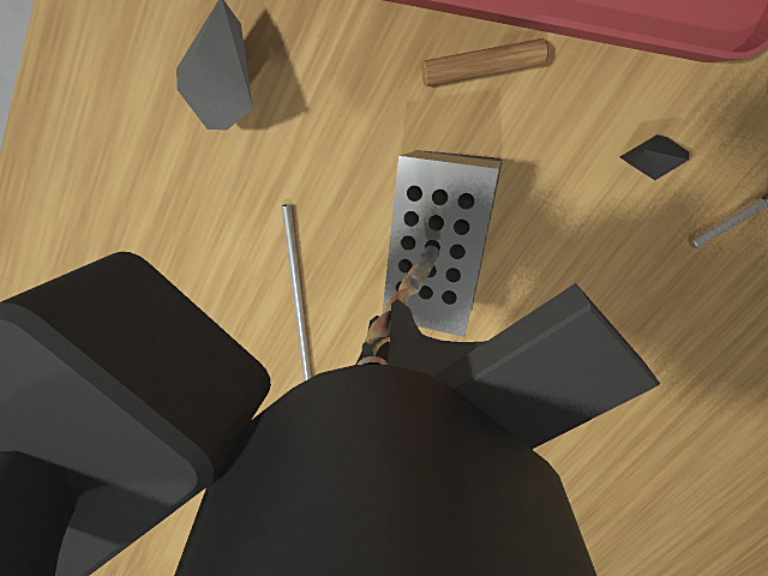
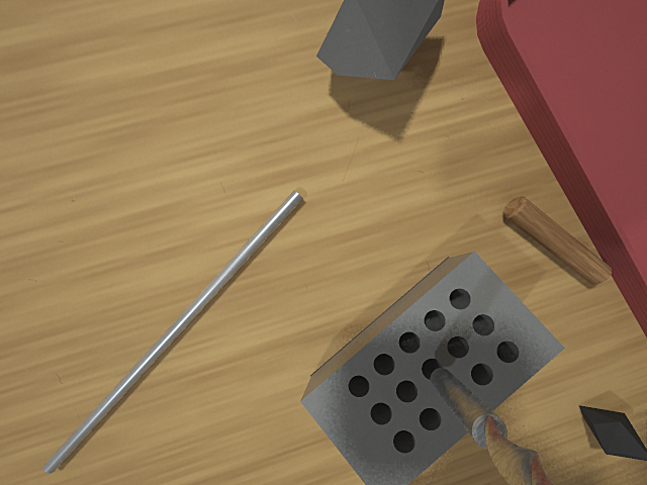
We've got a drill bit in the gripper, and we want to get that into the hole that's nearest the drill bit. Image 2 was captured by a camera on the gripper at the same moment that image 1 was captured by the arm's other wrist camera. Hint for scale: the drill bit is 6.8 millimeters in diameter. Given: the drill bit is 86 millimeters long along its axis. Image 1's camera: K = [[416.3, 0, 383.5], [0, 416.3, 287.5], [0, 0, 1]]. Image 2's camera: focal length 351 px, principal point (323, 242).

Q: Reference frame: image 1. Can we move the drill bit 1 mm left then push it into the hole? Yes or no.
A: Yes. It's already straight, so go ahead.
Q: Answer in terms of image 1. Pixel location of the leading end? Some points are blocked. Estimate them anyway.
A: (431, 252)
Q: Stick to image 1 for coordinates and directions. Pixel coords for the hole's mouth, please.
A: (432, 247)
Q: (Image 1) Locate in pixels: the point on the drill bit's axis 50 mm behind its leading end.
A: (403, 297)
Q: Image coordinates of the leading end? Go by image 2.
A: (441, 378)
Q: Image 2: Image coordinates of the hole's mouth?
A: (432, 369)
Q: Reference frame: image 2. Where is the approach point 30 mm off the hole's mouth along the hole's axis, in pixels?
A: (460, 399)
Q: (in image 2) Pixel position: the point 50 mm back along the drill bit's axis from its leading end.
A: (517, 462)
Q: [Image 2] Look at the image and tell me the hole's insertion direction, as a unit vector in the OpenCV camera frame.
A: [0.08, 0.11, 0.99]
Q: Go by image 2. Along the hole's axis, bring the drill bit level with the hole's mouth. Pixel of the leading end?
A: (434, 371)
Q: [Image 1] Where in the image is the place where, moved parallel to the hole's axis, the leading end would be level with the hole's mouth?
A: (434, 247)
